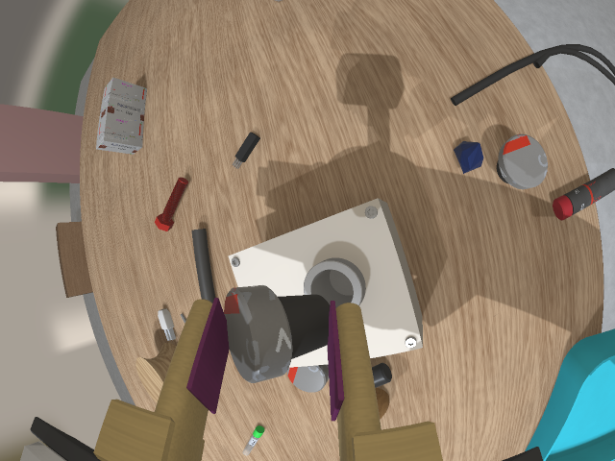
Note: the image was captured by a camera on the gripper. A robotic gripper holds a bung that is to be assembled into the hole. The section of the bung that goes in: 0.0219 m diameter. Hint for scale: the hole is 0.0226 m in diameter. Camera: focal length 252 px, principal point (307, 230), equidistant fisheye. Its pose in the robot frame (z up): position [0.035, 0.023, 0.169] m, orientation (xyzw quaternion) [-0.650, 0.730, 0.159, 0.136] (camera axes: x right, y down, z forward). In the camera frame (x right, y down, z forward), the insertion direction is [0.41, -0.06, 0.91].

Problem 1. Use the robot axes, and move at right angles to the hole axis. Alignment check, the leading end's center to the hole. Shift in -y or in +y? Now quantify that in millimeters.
+y, 7 mm
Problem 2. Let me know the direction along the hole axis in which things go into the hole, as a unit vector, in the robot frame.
[0.00, 0.00, -1.00]
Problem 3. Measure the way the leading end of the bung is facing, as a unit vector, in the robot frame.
[-0.11, -0.53, -0.84]
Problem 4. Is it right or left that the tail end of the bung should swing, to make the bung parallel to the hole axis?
right
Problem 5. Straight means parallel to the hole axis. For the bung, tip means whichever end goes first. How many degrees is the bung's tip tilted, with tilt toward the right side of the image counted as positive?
32°
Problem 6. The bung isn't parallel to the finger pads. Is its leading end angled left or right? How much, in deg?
right, 56°
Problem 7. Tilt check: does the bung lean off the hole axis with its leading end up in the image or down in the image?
down
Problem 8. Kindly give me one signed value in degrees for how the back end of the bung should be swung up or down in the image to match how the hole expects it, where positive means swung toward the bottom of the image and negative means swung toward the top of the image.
+2°
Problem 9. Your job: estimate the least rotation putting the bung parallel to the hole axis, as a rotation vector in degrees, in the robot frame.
[32, -6, 0]
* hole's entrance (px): (331, 291)
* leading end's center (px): (318, 320)
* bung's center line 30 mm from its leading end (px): (238, 336)
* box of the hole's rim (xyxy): [310, 269, 353, 312]
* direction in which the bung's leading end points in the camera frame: [0.83, 0.00, 0.55]
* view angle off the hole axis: 25°
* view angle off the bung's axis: 56°
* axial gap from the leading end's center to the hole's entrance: 36 mm
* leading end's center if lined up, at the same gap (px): (300, 317)
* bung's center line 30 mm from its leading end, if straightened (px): (276, 360)
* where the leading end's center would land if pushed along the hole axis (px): (345, 292)
